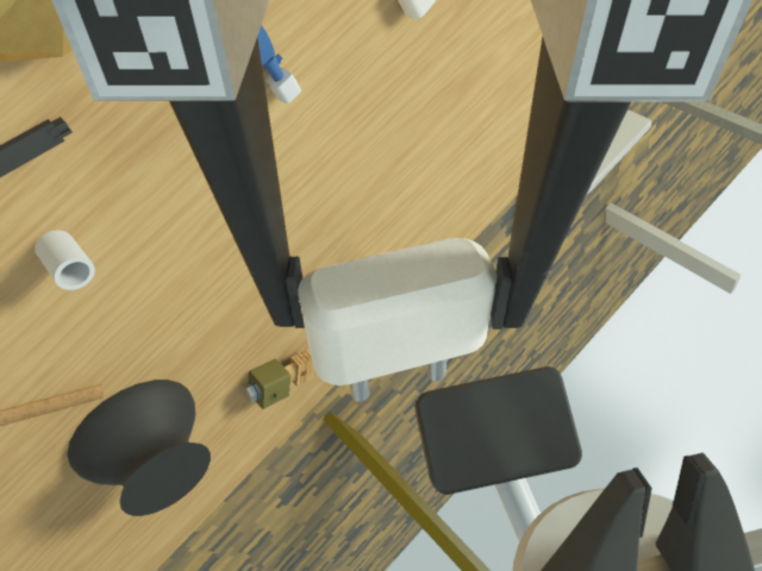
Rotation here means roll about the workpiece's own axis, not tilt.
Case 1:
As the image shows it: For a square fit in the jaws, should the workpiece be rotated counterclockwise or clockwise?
clockwise
